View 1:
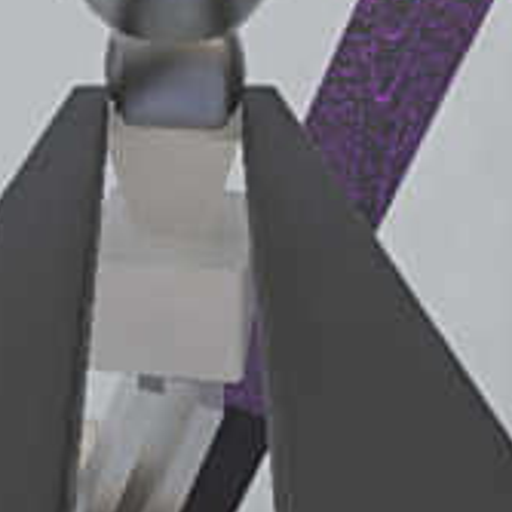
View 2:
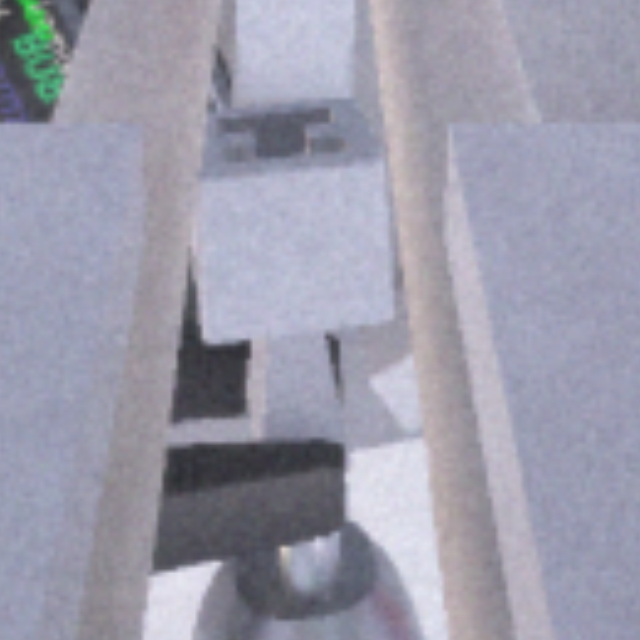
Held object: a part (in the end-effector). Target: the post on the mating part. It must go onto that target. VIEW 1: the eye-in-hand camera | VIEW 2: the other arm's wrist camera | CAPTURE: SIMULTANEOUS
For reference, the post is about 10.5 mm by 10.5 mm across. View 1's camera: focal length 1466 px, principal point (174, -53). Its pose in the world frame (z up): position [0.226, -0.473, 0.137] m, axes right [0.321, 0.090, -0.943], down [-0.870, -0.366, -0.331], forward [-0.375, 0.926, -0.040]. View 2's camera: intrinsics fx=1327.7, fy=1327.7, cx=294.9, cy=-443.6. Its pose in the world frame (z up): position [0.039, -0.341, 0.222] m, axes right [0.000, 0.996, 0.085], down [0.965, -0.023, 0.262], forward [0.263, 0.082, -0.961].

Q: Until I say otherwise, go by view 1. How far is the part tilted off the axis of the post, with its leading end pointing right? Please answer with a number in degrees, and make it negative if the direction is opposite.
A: 19

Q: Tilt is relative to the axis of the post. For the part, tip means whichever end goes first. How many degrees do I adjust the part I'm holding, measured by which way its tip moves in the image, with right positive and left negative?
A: -19°

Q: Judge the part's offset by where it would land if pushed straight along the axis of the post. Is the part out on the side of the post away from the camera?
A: No

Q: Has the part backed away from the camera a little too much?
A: No

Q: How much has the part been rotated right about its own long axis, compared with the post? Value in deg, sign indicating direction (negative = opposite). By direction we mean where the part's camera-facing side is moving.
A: -8

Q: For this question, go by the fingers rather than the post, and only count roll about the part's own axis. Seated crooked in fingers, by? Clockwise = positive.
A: +8°

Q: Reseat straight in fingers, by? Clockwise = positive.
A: -8°

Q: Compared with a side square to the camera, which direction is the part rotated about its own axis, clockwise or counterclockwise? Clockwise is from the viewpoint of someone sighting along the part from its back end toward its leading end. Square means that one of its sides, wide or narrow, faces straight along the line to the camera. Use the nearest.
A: clockwise
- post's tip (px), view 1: (181, 370)
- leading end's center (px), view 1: (174, 332)
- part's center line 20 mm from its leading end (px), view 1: (174, 177)
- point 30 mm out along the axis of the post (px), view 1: (271, 161)
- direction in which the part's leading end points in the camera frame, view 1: [0.00, 0.94, 0.34]
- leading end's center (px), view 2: (280, 134)
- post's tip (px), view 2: (295, 62)
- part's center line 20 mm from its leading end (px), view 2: (292, 351)
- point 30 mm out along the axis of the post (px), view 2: (295, 316)
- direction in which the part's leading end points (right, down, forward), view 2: [-0.06, -1.00, 0.06]
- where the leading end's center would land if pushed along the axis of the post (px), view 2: (280, 81)
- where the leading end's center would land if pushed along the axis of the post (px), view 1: (158, 371)
